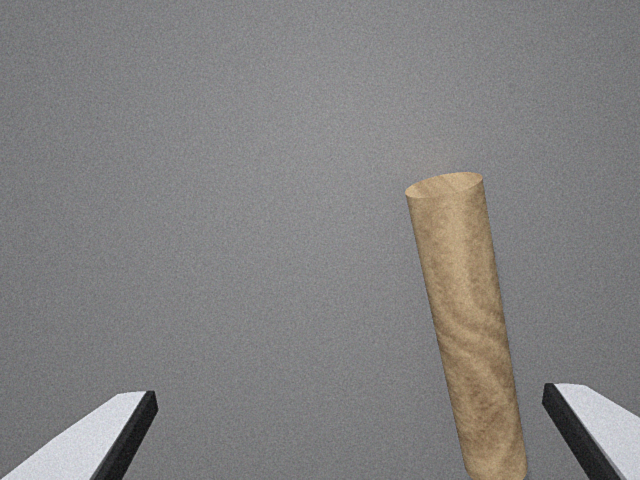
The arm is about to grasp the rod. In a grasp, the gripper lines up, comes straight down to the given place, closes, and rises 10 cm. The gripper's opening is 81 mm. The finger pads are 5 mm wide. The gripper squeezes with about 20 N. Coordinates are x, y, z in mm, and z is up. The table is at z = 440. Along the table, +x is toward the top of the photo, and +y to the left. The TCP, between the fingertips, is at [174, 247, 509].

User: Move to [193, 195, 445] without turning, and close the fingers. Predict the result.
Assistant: It's held firmly, and lifts cleanly.

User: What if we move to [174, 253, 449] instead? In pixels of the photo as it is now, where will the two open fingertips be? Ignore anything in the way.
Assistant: [203, 279] and [444, 272]

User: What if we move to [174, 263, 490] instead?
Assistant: [120, 347] and [440, 340]

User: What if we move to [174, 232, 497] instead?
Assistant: [235, 367] and [583, 360]
